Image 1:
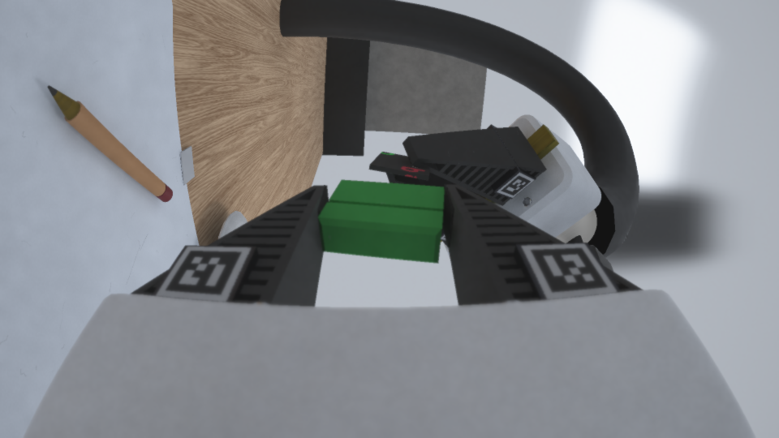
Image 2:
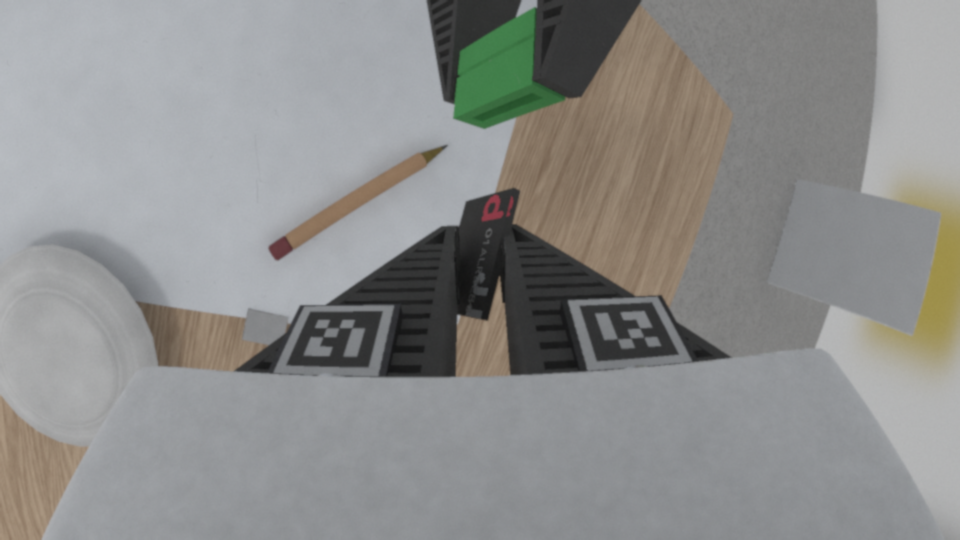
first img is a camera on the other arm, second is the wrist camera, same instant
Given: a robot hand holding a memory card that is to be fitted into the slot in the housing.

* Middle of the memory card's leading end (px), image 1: [398, 172]
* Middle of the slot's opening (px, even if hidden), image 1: [391, 199]
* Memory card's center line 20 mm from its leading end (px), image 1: [403, 162]
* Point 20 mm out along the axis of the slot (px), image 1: [400, 173]
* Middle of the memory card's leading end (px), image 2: [491, 195]
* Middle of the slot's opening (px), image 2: [505, 109]
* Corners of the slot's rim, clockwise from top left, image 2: [471, 119], [532, 93], [543, 99], [482, 122]
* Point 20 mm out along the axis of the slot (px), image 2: [500, 178]
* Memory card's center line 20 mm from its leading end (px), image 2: [471, 269]
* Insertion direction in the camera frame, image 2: [0.08, -1.00, 0.03]
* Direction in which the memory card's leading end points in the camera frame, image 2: [0.25, -0.96, 0.14]
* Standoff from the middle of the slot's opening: 25 mm
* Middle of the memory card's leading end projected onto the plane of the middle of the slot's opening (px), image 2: [497, 108]
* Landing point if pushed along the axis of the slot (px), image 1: [388, 203]

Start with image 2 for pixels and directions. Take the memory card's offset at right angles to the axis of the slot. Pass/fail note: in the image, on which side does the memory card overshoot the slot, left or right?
Left

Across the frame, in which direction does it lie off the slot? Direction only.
left

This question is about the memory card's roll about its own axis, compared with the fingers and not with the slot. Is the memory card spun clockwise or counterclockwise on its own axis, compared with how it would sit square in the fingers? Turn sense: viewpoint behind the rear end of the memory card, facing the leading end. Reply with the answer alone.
Clockwise

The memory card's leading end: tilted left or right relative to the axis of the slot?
Right

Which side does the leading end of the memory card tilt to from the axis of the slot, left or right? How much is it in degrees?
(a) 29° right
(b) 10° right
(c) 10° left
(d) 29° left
b

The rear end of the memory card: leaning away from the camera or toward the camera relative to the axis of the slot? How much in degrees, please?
6° toward

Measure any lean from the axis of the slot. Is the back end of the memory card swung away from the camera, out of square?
No

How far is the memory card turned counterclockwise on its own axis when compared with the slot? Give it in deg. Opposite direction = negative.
7

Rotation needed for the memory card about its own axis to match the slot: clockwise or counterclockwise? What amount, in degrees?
7° clockwise
